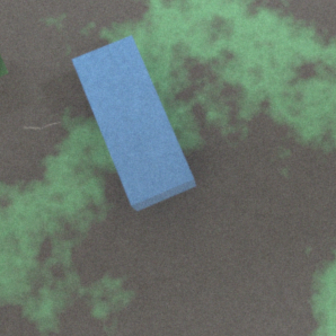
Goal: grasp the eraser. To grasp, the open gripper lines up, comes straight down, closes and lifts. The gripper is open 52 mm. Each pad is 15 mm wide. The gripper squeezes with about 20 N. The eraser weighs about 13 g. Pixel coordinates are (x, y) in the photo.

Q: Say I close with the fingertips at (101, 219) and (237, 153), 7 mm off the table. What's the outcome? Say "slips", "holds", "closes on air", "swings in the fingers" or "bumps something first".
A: holds
